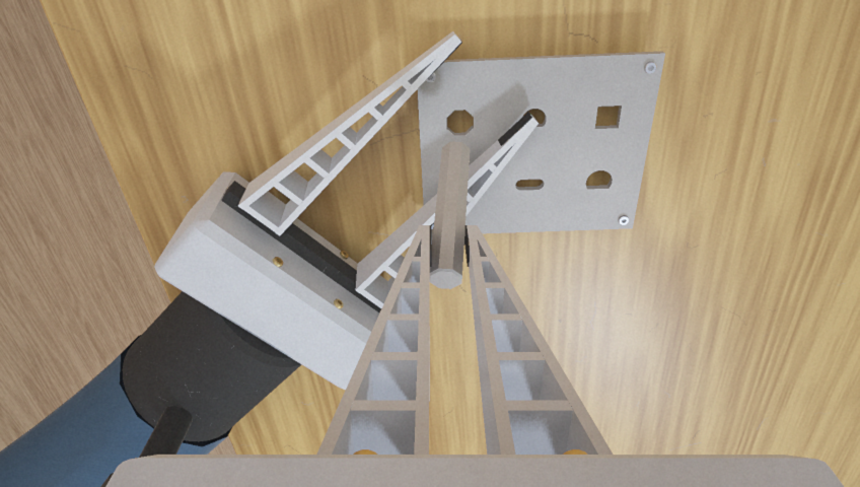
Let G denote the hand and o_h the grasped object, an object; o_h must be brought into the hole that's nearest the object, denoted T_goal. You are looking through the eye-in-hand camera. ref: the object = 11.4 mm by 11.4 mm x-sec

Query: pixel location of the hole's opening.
(460, 123)
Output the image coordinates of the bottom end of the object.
(456, 151)
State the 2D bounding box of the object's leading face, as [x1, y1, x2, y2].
[443, 141, 468, 160]
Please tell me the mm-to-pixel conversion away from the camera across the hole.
2.1
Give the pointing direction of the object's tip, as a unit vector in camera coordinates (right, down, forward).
[0.09, -0.78, 0.62]
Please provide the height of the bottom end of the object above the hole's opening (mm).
22.7 mm
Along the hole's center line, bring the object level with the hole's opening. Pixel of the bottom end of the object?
(453, 130)
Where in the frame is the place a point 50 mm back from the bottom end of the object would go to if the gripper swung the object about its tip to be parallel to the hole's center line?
(462, 212)
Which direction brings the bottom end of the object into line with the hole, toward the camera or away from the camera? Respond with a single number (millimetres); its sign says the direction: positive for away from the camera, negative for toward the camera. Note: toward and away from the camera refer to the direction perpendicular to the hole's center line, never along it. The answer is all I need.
-3.0
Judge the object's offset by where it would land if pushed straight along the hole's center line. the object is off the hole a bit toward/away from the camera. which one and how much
away, 3.0 mm
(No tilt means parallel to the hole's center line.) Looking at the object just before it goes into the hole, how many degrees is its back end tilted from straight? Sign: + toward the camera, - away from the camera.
-17.1°
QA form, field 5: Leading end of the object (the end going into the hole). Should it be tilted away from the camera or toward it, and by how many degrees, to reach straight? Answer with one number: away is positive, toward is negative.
17.1°
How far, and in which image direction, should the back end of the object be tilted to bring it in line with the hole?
7.4° to the right
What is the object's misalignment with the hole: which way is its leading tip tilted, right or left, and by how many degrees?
Right, 7.4 degrees
